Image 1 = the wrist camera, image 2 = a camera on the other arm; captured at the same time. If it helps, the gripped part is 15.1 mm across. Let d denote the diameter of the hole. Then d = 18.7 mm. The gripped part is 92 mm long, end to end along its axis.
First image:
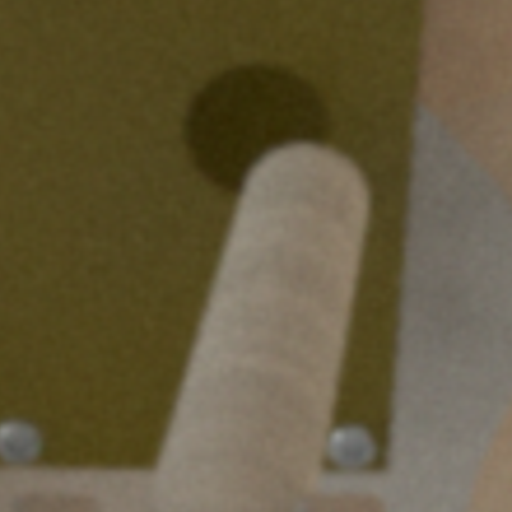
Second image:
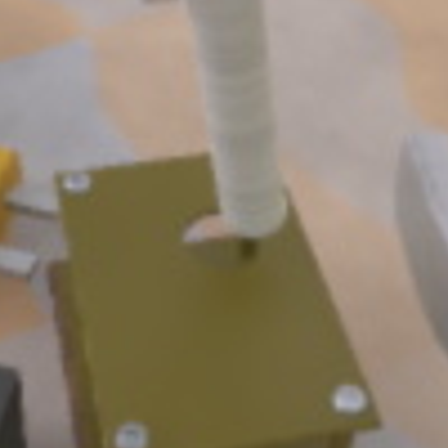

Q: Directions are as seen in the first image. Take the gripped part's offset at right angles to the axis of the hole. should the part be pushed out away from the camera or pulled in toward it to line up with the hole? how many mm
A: pulled in toward the camera, 4.1 mm
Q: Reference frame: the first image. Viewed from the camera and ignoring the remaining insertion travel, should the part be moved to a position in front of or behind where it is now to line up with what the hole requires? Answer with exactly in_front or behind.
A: in_front
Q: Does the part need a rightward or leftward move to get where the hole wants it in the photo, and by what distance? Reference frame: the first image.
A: Leftward, 5.3 mm
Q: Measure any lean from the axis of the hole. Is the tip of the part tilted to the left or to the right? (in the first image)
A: The tip is tilted to the right.
